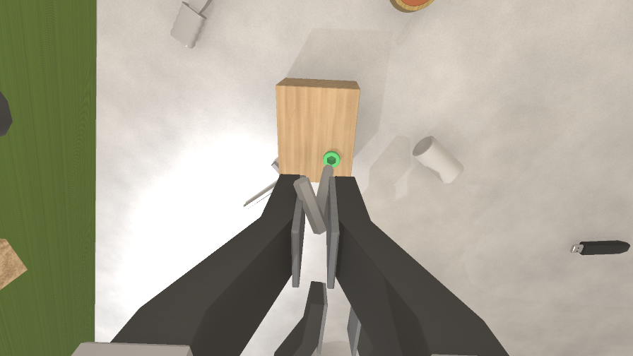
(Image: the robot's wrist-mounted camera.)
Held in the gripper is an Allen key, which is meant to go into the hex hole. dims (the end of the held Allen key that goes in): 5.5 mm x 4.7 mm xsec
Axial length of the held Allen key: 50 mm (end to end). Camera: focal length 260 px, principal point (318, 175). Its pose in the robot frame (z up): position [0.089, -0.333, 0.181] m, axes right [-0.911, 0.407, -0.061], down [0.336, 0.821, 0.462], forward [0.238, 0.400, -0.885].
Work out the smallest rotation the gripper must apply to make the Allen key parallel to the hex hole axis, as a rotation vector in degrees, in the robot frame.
[-4, -1, 0]

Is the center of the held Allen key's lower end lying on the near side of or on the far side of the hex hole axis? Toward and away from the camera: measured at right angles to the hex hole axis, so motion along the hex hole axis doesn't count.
near side

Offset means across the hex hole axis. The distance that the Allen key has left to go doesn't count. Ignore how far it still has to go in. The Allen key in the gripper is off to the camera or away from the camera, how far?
To the camera, 8 mm.

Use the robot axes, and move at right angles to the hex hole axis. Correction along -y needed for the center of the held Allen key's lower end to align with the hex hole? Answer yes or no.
no

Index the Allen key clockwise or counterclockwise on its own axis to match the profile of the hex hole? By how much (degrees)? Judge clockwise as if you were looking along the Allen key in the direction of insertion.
Unclear from this view: probably between 32° clockwise and 3° clockwise. I'd look again from closer, or from another side.

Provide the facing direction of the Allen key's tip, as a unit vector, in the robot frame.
[-0.02, 0.07, -1.00]

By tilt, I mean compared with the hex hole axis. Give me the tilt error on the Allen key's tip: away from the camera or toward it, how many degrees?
Away from the camera, 3°

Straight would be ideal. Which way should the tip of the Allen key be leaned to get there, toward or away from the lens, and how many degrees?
Toward the lens, 3°

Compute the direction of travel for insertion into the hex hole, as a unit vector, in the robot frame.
[0.00, 0.00, -1.00]

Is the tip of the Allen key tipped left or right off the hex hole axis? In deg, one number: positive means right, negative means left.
3

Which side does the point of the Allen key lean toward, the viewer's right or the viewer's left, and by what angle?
The viewer's right, 3°
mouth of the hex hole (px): (331, 160)
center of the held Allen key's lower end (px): (328, 168)
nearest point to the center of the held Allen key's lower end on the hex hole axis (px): (330, 183)
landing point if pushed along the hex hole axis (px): (329, 147)
